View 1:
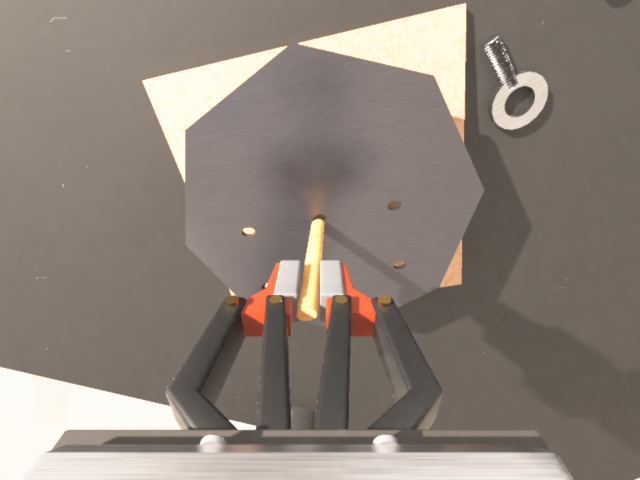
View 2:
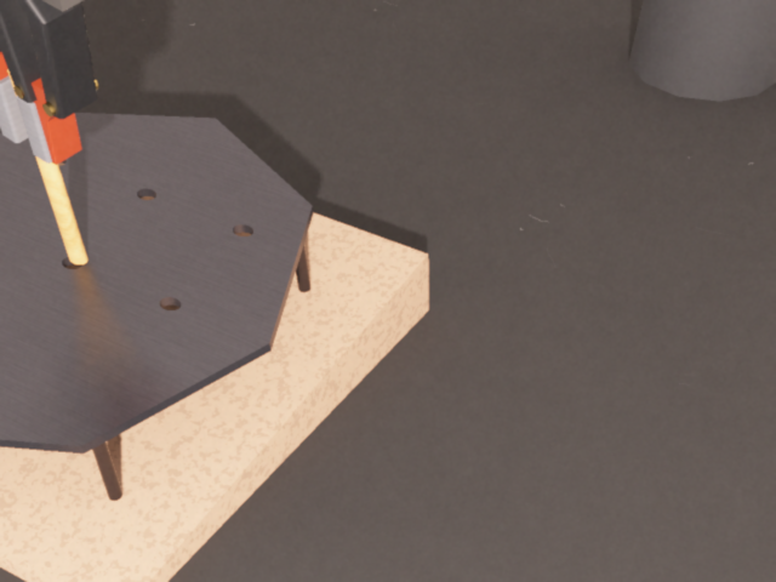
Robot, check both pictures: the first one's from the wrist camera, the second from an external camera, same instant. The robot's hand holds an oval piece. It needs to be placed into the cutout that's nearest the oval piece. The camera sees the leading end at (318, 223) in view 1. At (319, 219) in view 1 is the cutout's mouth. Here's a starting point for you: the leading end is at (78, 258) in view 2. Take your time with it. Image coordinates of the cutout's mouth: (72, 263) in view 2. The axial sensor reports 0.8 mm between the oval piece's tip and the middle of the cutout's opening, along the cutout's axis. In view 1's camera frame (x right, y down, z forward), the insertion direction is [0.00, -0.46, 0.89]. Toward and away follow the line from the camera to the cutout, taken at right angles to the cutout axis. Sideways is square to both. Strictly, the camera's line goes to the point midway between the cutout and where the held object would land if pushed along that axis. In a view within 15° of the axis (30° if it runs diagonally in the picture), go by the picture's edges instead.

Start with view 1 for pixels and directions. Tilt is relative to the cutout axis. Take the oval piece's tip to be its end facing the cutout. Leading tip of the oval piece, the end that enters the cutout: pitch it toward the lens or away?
Toward the lens
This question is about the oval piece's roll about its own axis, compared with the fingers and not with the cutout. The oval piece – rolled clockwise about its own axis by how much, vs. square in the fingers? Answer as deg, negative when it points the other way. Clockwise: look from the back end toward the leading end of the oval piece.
-9.4
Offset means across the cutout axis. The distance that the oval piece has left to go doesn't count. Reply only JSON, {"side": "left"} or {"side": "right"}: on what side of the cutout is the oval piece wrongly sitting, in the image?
{"side": "left"}
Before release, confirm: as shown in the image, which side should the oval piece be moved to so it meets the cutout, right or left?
Right
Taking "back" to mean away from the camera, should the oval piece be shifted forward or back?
forward
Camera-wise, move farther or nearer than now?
Nearer
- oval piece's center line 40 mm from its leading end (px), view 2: (52, 176)
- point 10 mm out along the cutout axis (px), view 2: (65, 242)
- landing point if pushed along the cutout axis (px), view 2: (79, 260)
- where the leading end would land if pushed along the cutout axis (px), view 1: (318, 222)
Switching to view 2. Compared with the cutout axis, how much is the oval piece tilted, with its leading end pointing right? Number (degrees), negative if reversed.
0.6
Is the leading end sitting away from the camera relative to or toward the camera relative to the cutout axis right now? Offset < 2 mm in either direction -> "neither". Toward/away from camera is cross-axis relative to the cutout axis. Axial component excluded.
neither
